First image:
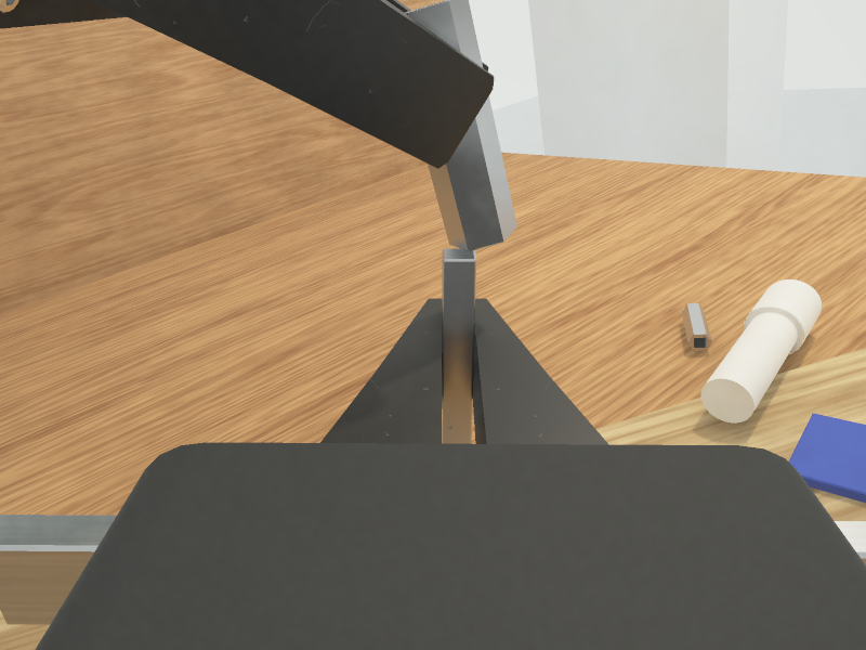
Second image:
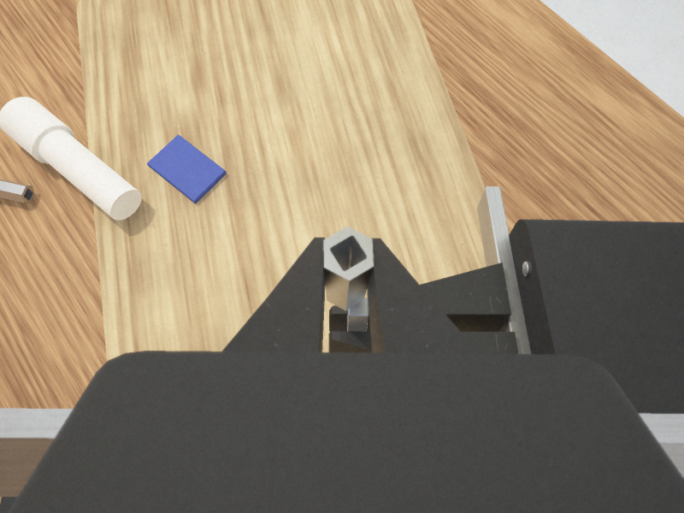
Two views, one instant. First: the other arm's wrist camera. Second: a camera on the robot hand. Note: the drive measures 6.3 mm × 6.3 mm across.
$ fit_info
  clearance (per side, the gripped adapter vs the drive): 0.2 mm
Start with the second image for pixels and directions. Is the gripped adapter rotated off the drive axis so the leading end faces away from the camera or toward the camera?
Away

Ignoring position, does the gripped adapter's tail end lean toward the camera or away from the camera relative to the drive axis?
Toward

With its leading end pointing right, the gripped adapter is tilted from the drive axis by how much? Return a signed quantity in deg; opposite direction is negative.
-1

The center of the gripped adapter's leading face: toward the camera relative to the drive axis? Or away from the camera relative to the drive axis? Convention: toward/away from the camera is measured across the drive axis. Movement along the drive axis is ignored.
Away

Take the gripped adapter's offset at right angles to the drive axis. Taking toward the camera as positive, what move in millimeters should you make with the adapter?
5 mm

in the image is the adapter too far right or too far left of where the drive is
too far left

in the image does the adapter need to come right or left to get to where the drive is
right

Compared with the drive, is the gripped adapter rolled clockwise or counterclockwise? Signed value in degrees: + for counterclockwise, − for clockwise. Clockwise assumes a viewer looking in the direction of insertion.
32

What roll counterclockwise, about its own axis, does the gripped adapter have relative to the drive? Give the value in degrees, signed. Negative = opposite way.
32
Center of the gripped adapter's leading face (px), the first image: [483, 237]
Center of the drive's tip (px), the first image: [459, 253]
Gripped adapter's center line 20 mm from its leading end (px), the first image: [458, 134]
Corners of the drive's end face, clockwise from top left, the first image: [444, 248], [473, 248], [474, 258], [444, 258]
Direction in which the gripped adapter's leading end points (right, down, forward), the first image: [0.26, 0.86, 0.44]
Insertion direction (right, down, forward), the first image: [0.01, 0.89, 0.45]
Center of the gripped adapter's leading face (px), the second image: [344, 289]
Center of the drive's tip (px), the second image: [358, 306]
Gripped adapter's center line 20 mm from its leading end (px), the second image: [346, 274]
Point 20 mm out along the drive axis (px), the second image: [360, 275]
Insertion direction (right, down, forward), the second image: [0.00, 0.51, 0.86]
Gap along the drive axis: 2 mm
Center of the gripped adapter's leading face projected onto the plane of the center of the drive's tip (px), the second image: [344, 292]
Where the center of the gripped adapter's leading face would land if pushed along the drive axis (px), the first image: [483, 245]
